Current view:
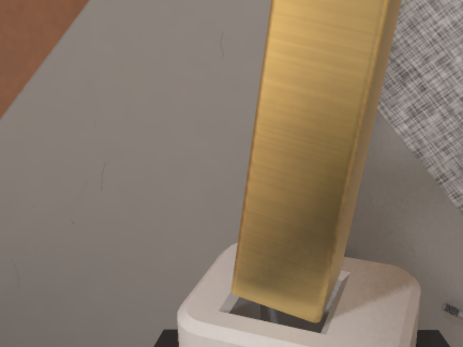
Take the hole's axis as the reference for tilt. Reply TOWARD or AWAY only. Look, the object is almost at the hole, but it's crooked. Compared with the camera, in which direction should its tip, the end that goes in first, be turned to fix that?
TOWARD
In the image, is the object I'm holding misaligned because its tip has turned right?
No
